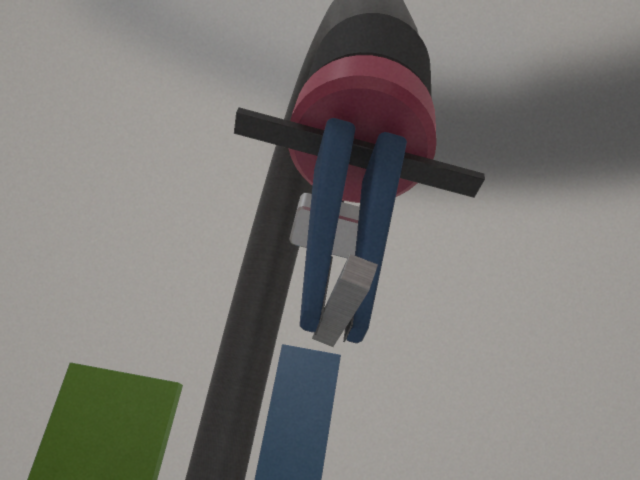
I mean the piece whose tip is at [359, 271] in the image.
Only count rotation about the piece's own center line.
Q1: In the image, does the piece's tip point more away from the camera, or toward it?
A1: toward

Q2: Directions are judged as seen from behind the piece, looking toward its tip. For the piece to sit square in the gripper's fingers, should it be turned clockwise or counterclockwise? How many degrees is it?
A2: 8° clockwise
